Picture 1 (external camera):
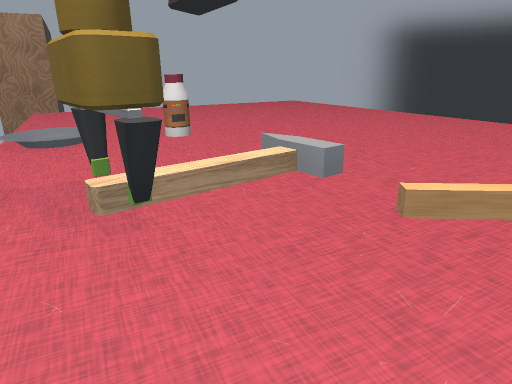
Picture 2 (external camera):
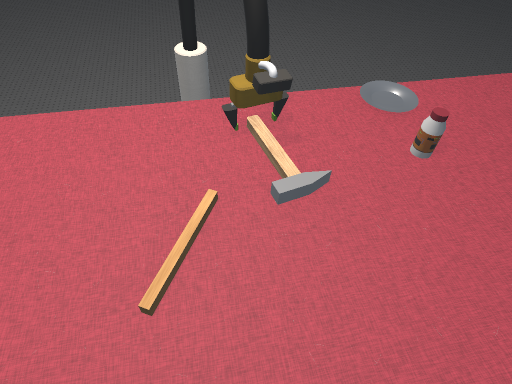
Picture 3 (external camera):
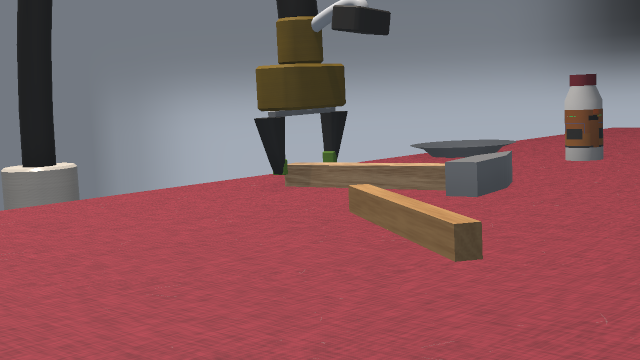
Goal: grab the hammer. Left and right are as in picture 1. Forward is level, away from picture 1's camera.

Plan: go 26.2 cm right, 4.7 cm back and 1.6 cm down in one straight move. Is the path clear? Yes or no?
No
